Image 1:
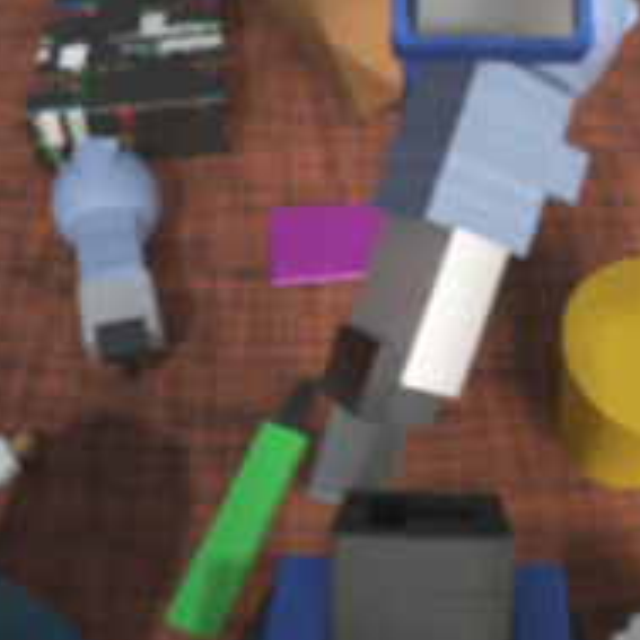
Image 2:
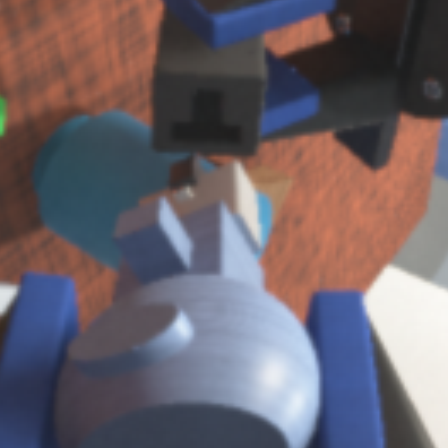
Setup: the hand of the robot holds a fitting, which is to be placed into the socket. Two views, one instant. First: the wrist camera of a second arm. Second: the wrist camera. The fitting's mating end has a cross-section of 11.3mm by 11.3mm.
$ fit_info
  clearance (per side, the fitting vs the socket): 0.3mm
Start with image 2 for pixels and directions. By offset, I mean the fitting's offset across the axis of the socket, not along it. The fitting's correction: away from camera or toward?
Toward the camera.

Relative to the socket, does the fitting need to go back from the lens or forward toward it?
Forward toward the lens, 5.3 mm.

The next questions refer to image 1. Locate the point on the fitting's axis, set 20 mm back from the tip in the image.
(437, 248)

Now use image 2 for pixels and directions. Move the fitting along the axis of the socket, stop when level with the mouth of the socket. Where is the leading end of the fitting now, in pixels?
(201, 139)

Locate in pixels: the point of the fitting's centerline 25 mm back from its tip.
(193, 265)

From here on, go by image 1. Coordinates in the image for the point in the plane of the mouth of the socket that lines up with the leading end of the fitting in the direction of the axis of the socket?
(376, 508)

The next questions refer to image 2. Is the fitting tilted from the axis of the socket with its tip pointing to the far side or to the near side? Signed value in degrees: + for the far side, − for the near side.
18

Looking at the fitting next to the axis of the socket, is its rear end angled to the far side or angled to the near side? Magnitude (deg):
18° to the near side

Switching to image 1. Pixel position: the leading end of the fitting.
(378, 414)

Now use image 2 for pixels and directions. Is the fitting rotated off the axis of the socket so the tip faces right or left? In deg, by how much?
0°

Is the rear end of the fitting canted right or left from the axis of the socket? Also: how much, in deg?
0°

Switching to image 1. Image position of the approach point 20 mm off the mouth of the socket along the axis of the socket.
(427, 339)

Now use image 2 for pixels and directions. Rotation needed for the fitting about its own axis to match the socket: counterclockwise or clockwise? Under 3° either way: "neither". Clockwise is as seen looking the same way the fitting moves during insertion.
Clockwise

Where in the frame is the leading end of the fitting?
(198, 183)

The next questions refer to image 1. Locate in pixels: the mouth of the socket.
(422, 511)

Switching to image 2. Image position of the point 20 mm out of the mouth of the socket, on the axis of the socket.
(202, 200)

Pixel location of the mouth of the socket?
(206, 117)

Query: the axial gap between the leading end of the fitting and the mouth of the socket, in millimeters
11.2
